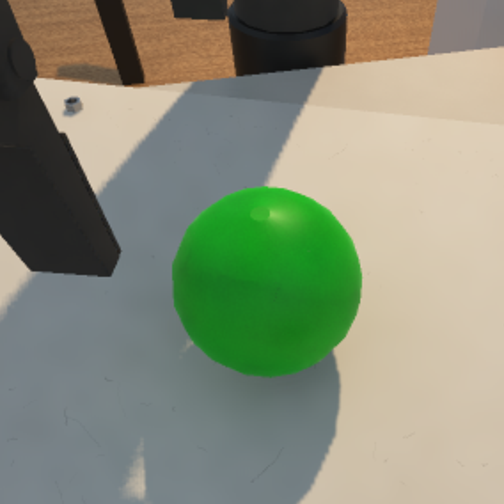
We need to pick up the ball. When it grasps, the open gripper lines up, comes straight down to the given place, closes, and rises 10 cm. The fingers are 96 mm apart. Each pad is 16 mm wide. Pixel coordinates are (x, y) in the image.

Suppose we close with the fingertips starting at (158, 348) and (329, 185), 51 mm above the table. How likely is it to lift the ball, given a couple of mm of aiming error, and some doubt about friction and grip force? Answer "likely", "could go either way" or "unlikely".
could go either way
